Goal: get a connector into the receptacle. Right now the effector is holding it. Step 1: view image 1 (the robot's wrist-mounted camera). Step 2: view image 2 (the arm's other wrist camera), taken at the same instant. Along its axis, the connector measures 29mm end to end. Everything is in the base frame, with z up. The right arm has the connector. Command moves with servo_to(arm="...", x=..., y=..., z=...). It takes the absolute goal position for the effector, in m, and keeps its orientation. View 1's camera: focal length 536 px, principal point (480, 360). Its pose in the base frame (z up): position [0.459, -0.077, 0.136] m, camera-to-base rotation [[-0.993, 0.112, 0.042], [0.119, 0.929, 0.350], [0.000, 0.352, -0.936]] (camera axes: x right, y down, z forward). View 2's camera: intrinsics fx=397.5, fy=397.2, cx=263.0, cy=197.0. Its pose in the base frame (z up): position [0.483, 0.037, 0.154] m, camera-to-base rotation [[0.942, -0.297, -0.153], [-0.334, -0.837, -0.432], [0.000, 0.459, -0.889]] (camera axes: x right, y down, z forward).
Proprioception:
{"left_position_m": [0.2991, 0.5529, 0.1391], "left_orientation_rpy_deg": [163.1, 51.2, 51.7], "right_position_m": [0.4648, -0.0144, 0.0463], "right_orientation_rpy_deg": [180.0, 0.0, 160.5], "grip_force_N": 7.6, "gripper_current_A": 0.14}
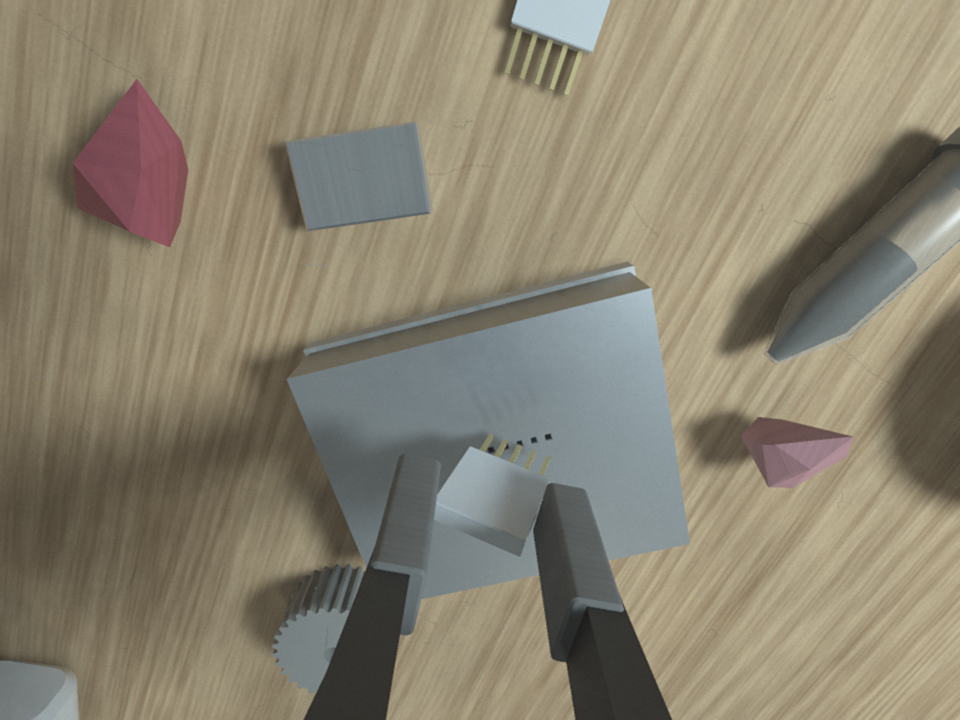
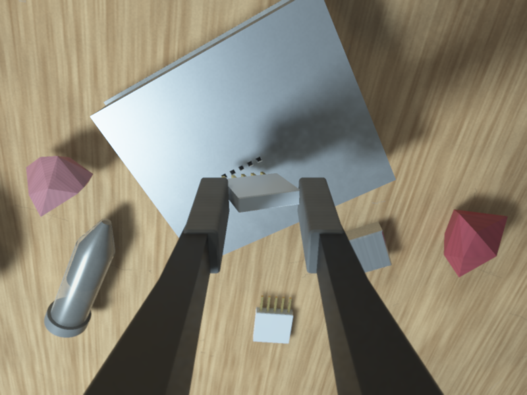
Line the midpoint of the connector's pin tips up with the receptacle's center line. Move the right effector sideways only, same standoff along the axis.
servo_to(arm="right", x=0.4647, y=-0.0131, z=0.0463)
